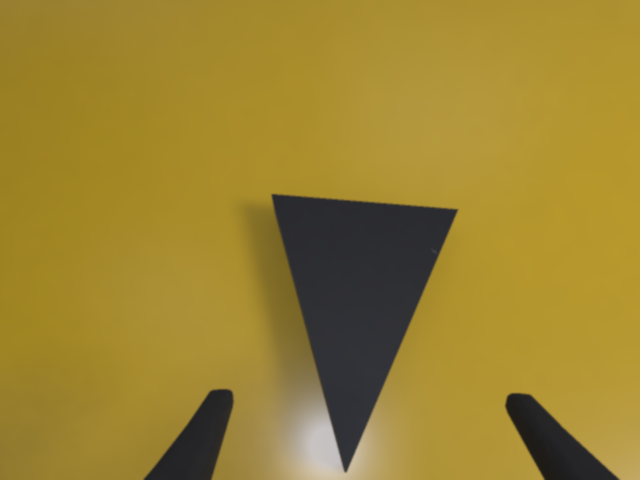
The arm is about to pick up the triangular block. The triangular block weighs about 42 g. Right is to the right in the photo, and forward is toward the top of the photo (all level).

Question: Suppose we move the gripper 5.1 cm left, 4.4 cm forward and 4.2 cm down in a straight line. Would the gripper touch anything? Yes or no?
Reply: Yes
